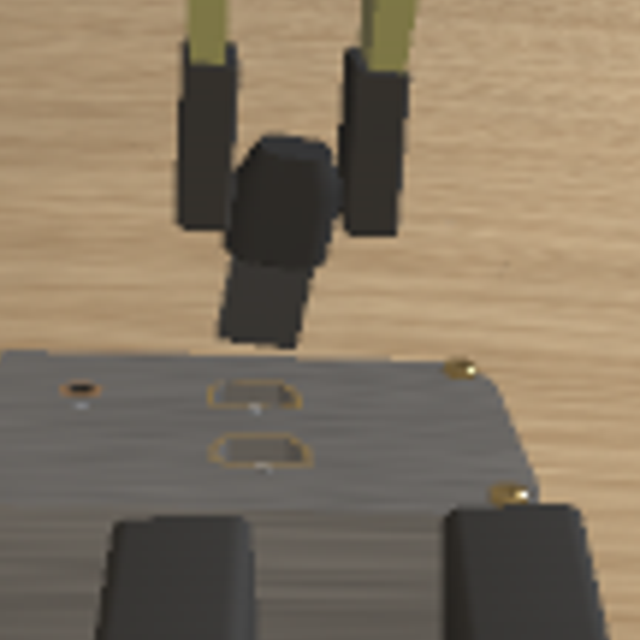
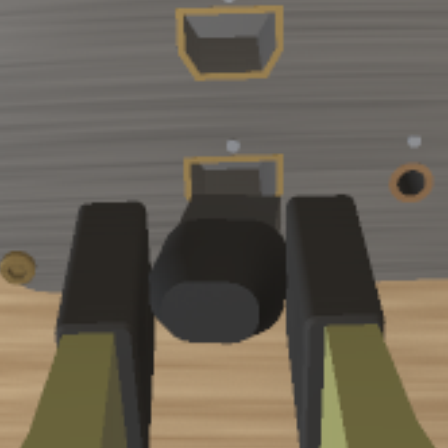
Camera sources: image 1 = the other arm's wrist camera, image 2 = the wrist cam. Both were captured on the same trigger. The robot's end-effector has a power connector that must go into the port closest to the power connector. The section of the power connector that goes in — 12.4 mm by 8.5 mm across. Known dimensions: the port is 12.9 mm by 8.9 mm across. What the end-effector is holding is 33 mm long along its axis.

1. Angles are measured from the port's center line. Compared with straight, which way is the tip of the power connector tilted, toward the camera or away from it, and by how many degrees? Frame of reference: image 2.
Away from the camera, 13°
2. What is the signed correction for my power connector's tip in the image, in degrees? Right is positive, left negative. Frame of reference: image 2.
-6°
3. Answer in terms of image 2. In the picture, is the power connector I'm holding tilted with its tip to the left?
No
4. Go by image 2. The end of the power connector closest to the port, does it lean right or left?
It leans right.
